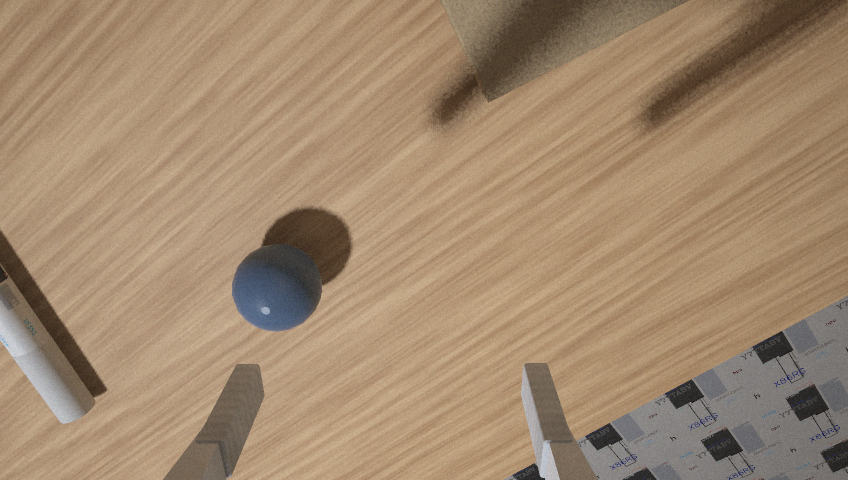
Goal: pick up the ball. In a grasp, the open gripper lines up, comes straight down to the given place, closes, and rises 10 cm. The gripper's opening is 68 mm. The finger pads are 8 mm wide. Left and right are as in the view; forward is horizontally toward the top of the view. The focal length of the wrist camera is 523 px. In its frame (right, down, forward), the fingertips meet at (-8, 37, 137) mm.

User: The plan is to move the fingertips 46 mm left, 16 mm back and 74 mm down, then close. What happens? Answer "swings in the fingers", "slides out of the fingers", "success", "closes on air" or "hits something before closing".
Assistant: success

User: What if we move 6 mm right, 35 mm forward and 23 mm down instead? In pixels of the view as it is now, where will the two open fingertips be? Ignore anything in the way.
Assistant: (293, 224) and (540, 222)

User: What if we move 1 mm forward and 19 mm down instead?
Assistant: (280, 333) and (511, 332)
